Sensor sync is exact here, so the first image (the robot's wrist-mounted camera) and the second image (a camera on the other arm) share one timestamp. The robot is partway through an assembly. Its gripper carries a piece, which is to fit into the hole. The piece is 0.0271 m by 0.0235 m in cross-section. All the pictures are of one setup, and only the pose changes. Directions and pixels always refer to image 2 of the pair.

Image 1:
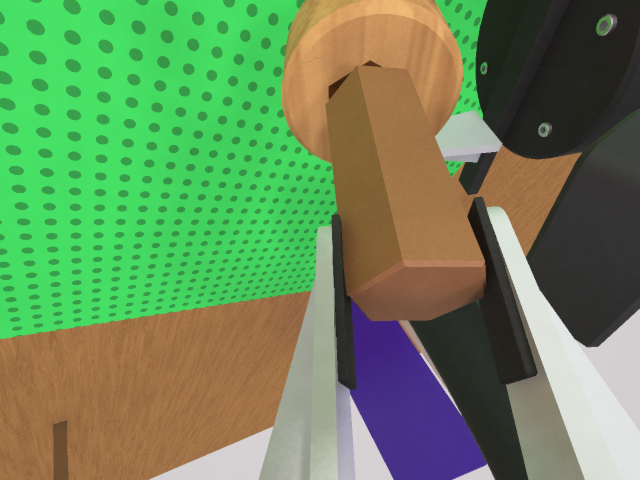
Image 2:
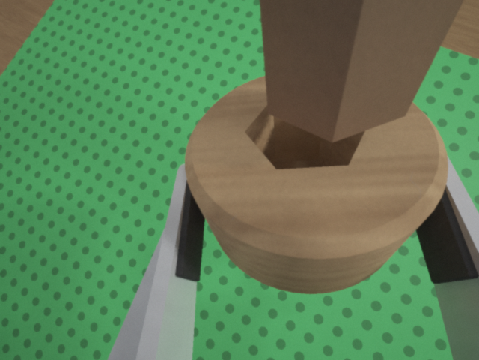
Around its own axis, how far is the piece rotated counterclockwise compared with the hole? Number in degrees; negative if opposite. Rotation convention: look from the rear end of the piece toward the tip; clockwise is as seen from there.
21
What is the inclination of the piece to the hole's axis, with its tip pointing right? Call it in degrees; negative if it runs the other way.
0
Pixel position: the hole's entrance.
(304, 127)
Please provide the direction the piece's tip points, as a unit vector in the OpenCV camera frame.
[0.15, 0.56, 0.81]

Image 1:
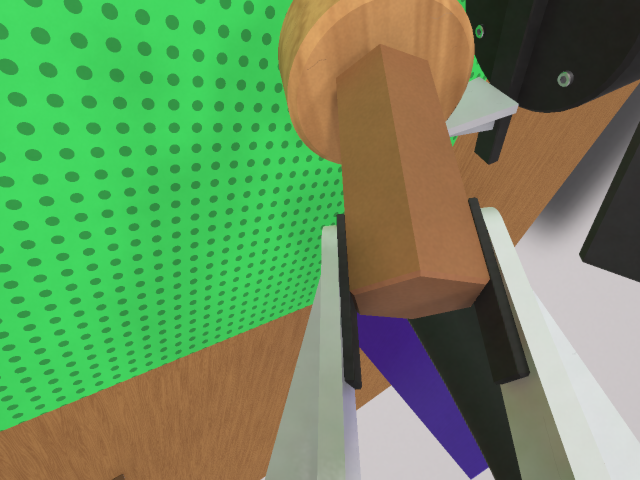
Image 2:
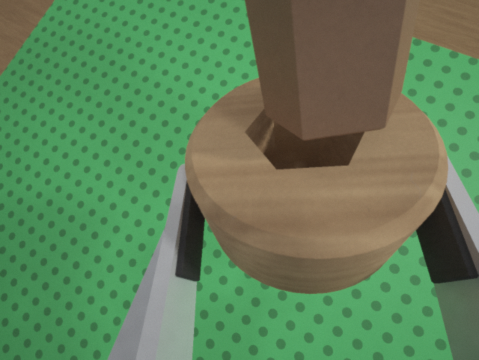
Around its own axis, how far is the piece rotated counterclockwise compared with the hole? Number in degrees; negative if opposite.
0
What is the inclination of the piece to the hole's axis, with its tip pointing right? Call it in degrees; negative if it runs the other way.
8
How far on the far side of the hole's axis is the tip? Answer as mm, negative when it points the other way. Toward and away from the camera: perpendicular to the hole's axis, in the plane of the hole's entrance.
1.4
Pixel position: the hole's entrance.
(304, 127)
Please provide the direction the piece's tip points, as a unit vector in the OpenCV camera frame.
[0.23, 0.73, 0.64]

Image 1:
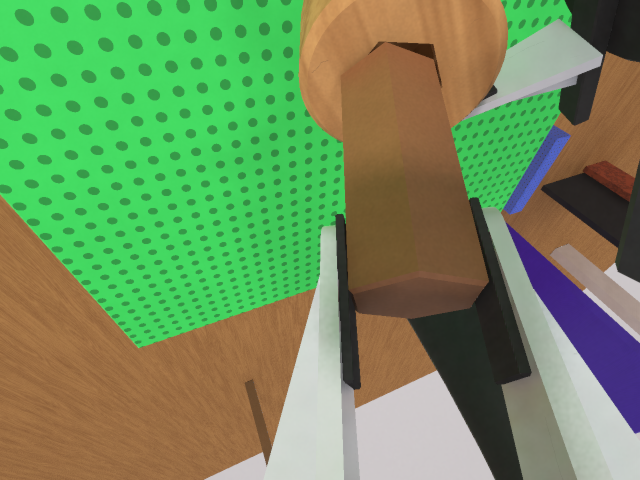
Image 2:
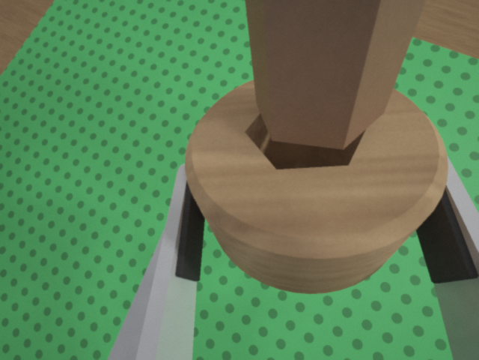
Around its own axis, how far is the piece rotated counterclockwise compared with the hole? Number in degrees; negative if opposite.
-16
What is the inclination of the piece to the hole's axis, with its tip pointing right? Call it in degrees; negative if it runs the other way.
0
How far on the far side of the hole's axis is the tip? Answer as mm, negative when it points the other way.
2.3
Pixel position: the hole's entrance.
(304, 127)
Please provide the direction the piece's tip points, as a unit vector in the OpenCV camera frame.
[0.15, 0.61, 0.78]

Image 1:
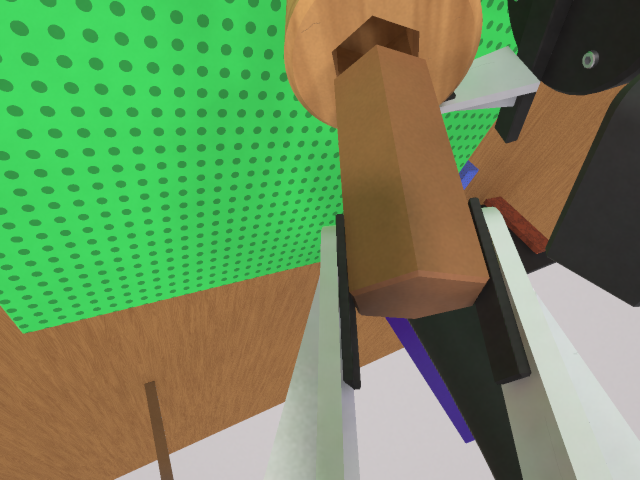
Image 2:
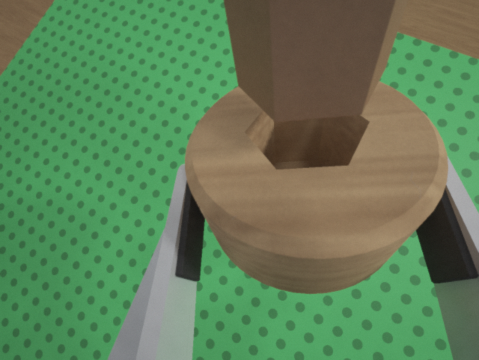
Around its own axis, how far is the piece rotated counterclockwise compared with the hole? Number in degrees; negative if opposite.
0
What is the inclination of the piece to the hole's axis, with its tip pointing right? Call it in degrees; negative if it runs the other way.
0
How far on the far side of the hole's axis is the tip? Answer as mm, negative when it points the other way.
0.2
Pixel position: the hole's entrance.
(304, 127)
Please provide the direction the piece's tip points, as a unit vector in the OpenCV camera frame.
[0.15, 0.60, 0.79]

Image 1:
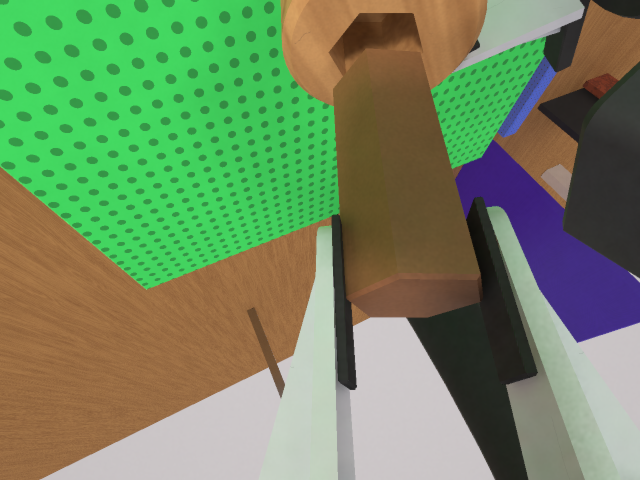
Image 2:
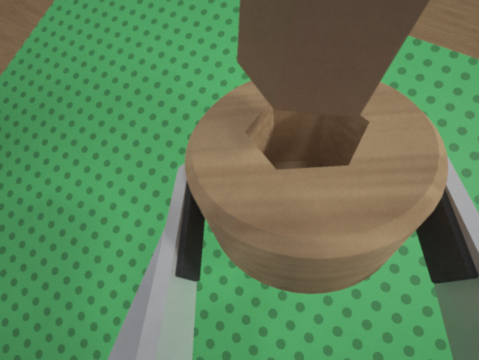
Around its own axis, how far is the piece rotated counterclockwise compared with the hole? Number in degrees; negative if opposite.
-2
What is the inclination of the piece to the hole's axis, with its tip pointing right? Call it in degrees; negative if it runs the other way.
-12
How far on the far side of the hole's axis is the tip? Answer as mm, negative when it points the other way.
0.0
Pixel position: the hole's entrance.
(304, 127)
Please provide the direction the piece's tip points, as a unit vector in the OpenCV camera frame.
[-0.06, 0.55, 0.84]

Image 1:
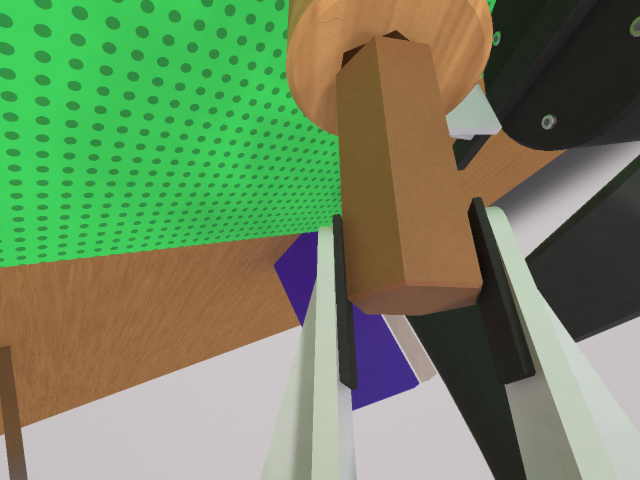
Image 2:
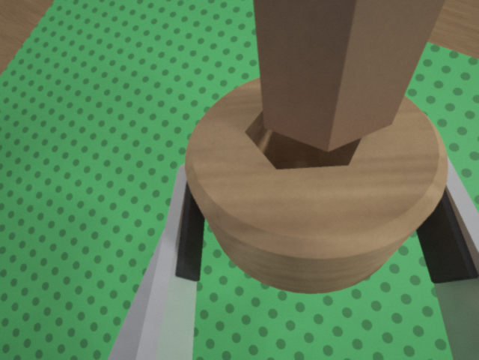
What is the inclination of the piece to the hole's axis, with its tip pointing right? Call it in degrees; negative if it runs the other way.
0
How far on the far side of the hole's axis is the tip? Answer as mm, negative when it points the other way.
1.1
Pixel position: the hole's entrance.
(304, 127)
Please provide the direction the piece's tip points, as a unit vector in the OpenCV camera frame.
[0.15, 0.60, 0.79]
